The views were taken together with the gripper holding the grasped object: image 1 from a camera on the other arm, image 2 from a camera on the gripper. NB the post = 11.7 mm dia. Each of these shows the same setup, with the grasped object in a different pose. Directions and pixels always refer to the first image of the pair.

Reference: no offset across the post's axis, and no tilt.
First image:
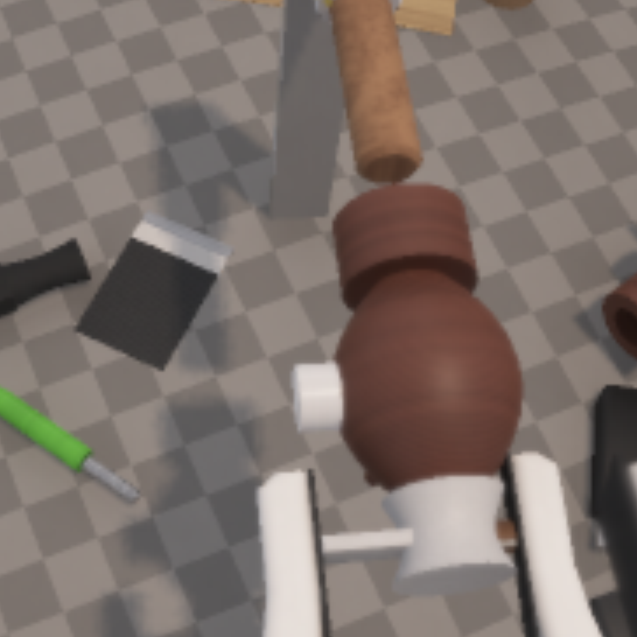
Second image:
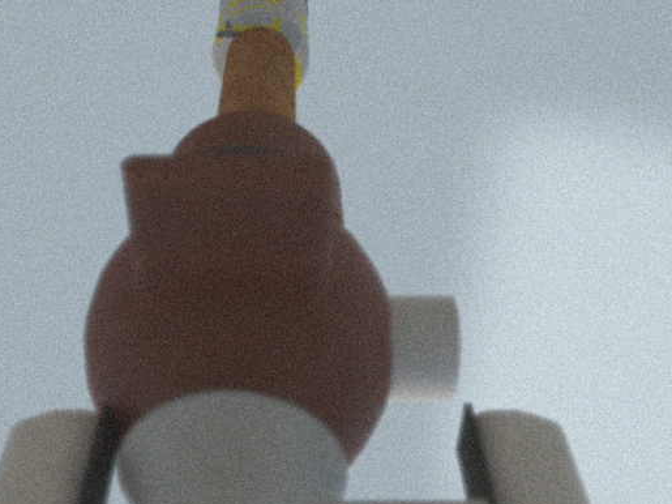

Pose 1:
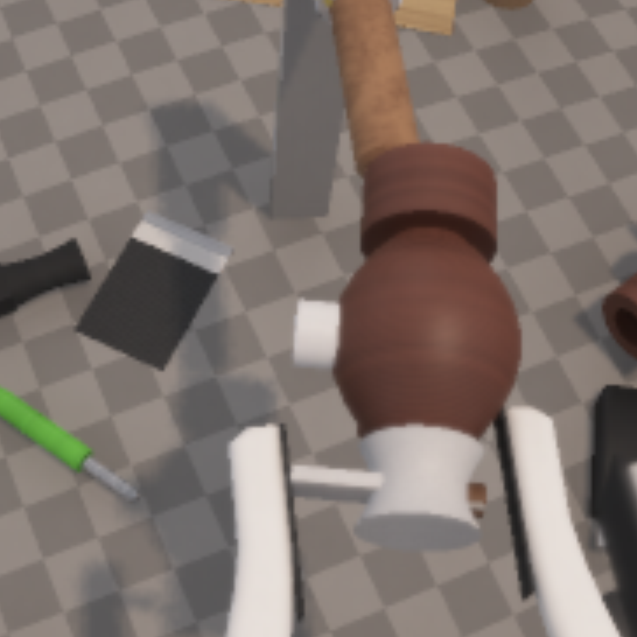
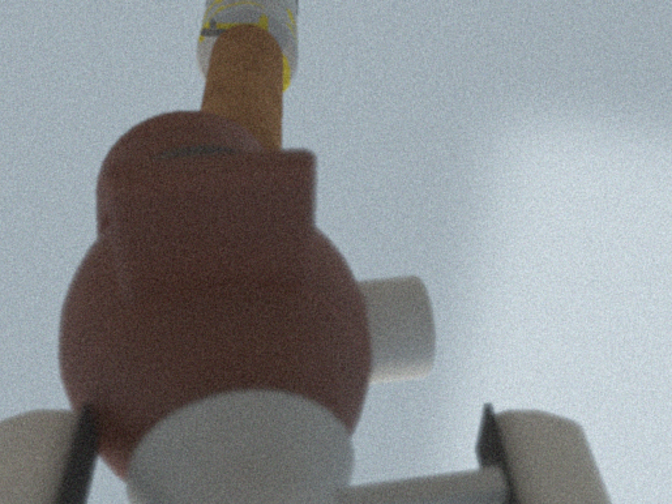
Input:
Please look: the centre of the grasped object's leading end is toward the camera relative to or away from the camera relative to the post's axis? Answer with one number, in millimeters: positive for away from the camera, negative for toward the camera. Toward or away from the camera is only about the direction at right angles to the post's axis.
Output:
-0.6
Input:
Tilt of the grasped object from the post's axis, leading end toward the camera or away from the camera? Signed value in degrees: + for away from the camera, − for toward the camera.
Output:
3
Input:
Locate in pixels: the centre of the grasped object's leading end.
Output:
x=429, y=180
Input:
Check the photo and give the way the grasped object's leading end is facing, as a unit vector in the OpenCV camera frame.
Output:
[0.10, -0.93, 0.36]

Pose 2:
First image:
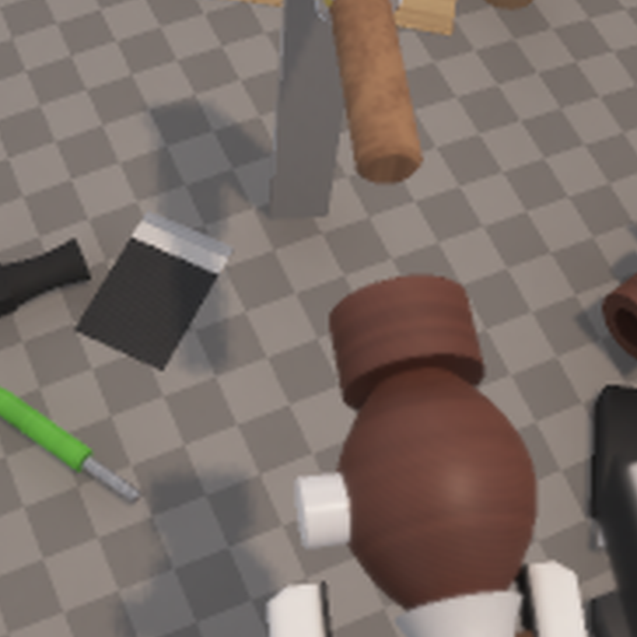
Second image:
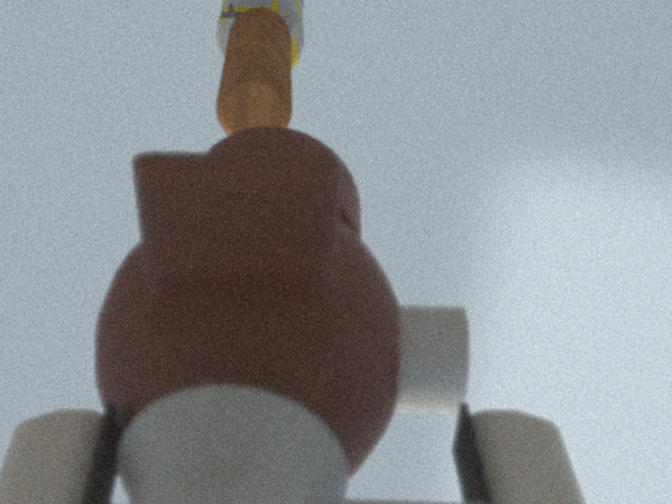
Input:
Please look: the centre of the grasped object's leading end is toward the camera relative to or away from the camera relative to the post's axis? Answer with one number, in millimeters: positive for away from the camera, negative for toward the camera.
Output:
-3.3
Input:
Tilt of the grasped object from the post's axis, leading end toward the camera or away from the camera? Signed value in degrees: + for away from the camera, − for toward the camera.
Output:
-1
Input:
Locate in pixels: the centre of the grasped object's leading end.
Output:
x=397, y=308
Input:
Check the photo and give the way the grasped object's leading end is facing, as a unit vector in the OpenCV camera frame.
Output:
[-0.14, -0.93, 0.35]
